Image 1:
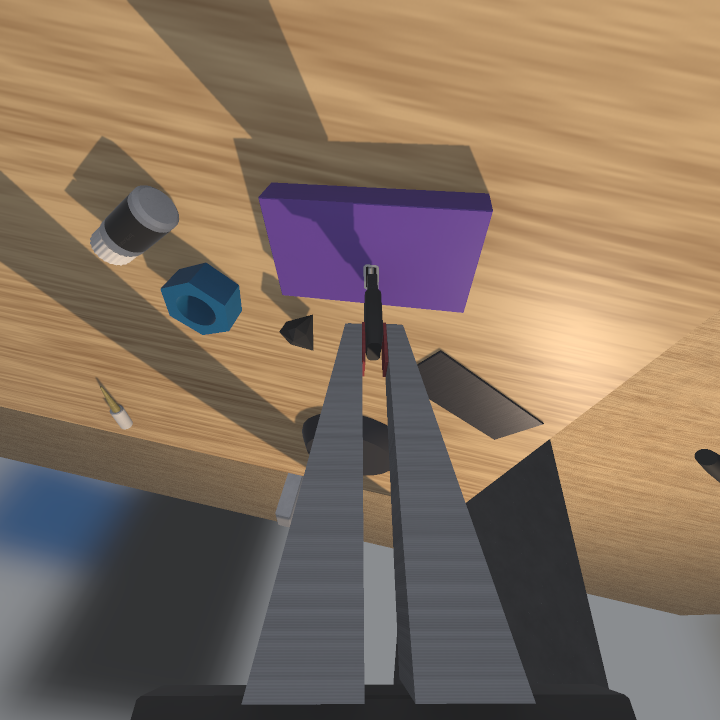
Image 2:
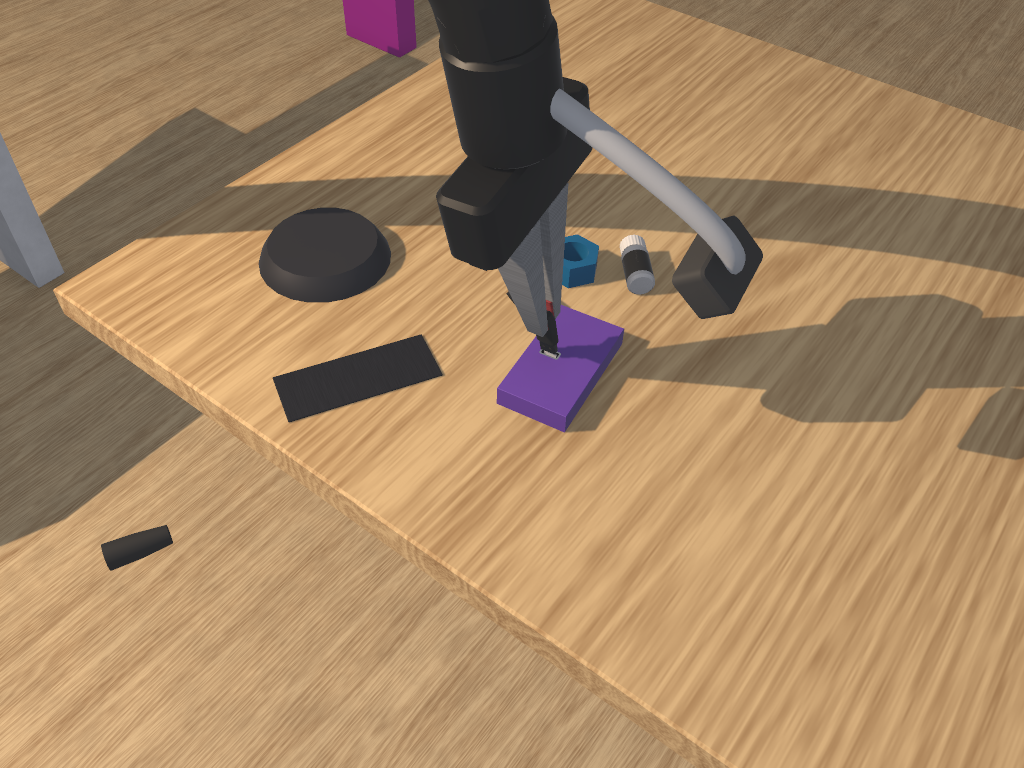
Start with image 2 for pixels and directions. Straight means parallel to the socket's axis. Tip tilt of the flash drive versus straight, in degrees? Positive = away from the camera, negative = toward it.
+7°

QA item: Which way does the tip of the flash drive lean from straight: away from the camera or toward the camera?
The tip leans 7° away from the camera.

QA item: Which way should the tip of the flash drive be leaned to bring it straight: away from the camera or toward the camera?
The tip should be leaned 7° toward the camera.

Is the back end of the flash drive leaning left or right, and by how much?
Left, 8°

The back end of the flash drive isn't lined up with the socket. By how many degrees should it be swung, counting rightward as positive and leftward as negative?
+8°
